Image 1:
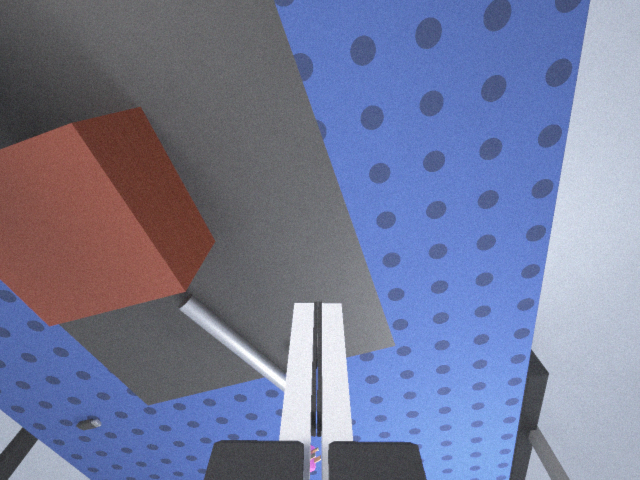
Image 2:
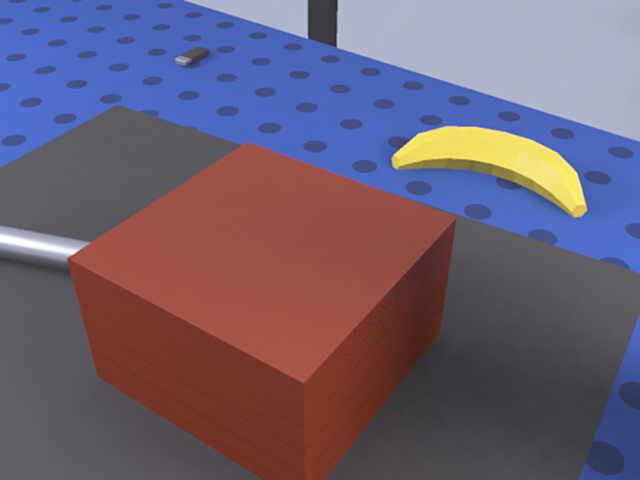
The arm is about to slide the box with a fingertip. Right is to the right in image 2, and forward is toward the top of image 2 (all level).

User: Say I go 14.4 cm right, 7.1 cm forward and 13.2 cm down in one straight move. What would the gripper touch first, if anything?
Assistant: The box
